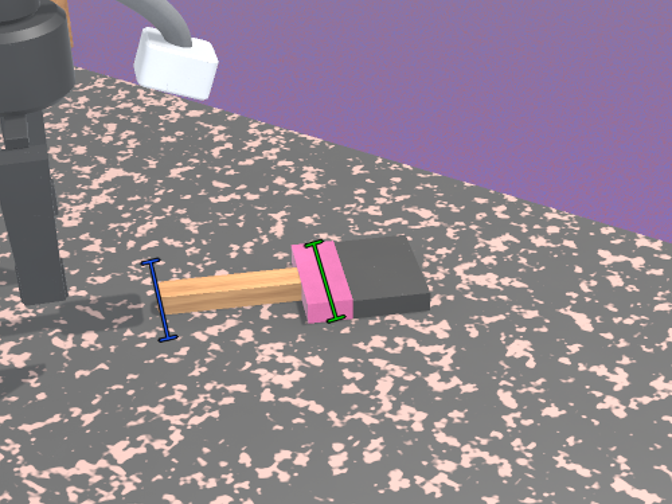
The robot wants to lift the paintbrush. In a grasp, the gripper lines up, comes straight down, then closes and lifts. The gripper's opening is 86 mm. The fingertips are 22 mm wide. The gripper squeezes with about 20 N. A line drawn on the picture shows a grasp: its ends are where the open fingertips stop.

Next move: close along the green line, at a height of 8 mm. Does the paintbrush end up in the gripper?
Yes
